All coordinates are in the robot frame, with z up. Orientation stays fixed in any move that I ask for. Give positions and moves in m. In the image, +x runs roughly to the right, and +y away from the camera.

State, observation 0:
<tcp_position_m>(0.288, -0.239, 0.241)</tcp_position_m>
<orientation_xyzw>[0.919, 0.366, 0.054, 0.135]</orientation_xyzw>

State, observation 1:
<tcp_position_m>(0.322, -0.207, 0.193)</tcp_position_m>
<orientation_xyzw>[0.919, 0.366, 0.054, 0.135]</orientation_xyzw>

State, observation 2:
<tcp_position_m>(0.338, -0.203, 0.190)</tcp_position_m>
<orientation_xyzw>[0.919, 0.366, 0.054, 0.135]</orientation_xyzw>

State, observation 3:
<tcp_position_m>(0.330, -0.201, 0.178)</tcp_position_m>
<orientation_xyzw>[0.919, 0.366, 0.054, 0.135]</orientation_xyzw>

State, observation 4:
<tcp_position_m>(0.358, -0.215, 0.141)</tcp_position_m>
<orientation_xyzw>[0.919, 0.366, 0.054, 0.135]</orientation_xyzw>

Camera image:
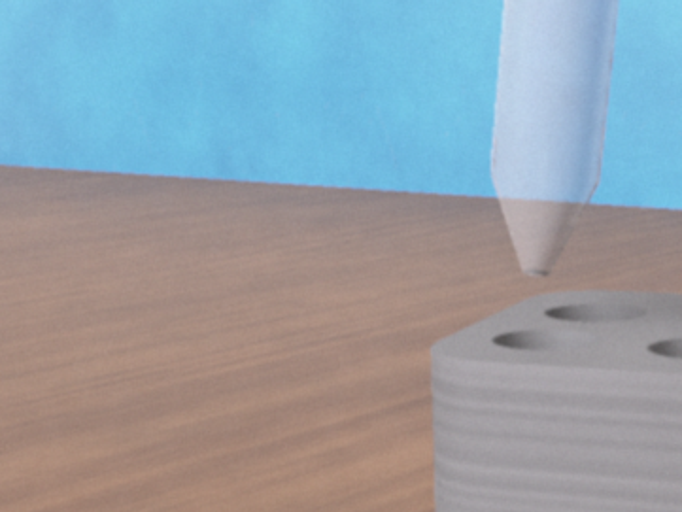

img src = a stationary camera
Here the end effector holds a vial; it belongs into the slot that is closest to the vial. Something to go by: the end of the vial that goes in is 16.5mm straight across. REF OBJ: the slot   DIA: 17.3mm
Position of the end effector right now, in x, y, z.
(0.358, -0.215, 0.141)
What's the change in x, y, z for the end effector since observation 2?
(0.020, -0.012, -0.049)
